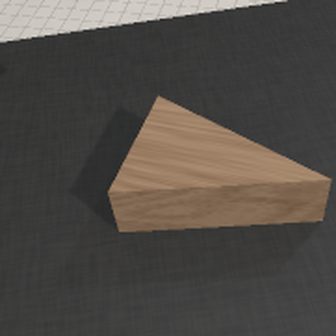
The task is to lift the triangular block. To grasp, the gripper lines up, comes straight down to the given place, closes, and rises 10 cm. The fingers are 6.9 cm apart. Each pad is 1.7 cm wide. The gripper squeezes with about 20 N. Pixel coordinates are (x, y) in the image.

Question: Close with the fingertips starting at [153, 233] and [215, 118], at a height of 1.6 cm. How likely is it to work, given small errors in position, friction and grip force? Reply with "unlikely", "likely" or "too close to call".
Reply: likely
